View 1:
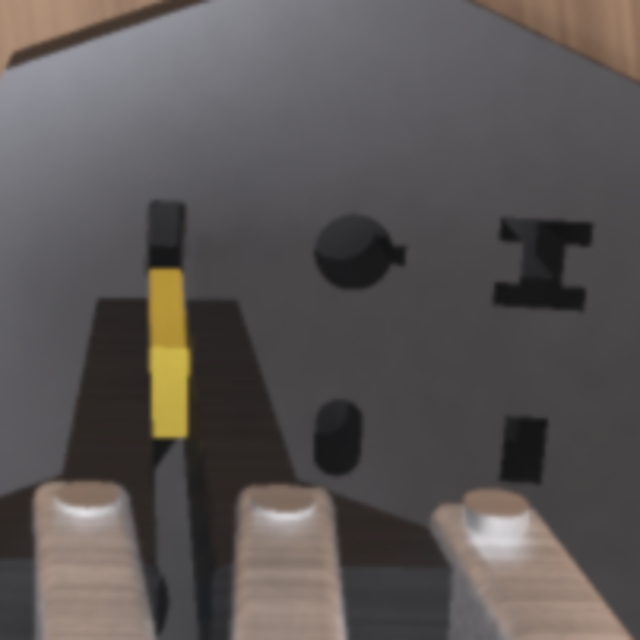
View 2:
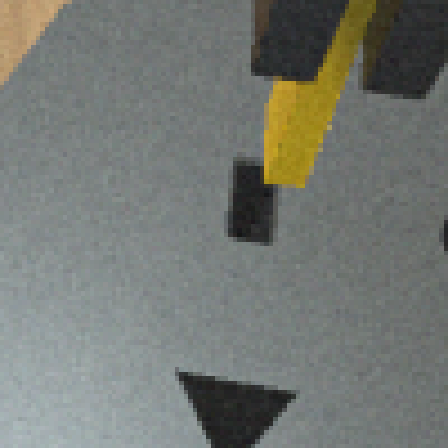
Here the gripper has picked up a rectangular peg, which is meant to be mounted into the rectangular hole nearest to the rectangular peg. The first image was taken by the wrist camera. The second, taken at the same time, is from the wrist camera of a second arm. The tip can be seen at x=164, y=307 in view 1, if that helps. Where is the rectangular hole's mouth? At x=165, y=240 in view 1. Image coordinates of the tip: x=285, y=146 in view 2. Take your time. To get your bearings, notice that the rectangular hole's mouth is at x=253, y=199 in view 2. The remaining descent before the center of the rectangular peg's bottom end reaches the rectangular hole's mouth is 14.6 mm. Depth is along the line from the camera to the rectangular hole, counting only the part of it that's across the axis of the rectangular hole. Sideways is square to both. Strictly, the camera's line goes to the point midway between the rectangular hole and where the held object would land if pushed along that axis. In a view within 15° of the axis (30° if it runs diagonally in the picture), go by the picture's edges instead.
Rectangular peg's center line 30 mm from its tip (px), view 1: x=168, y=388
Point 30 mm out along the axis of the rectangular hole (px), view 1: x=170, y=315
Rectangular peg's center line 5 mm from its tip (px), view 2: x=298, y=112
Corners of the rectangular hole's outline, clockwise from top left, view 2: x=237, y=158, x=277, y=165, x=270, y=242, x=229, y=235
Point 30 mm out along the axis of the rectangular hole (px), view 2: x=331, y=6
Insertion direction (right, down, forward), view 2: [-0.07, 0.49, 0.87]
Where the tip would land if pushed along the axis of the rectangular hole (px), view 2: x=249, y=233
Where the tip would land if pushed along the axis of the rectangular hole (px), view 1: x=162, y=271

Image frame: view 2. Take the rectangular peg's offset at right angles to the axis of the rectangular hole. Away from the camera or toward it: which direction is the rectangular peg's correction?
Away from the camera.

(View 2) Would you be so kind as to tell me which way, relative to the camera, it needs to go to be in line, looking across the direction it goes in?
Away from the camera

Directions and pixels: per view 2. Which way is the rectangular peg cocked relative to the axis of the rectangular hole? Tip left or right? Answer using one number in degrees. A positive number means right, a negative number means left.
+1

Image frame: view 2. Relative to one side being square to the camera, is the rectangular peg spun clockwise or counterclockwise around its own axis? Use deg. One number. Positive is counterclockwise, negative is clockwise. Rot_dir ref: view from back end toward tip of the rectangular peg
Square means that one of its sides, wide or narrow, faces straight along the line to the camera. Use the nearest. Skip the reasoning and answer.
+15
